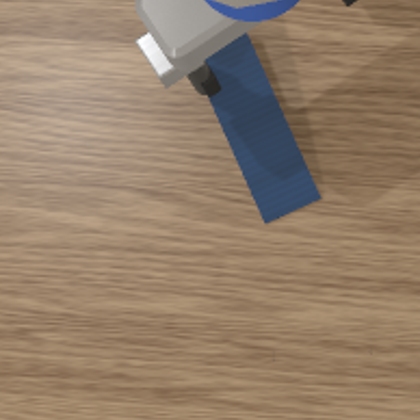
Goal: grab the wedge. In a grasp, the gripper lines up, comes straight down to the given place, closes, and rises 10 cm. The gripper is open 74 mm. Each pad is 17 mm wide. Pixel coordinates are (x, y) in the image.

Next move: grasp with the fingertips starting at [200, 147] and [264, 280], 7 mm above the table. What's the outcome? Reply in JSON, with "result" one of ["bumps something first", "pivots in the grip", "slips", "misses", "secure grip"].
{"result": "misses"}
